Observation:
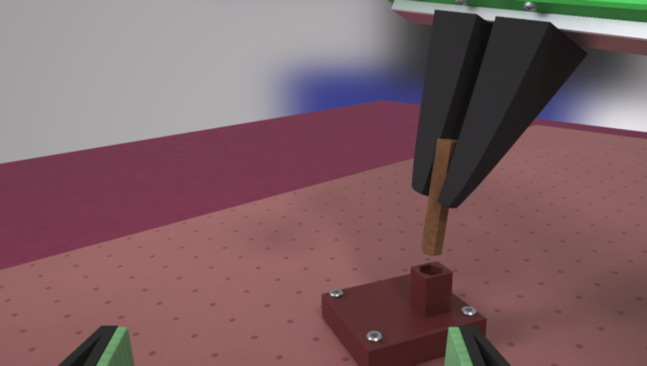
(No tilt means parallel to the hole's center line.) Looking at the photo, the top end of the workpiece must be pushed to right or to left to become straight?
left
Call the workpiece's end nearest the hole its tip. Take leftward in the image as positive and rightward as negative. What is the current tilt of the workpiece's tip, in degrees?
7.0°
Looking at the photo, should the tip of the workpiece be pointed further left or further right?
It should be pointed further right.
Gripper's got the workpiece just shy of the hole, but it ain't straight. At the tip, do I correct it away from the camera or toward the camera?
Away
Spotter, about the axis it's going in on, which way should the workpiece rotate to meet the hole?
Clockwise
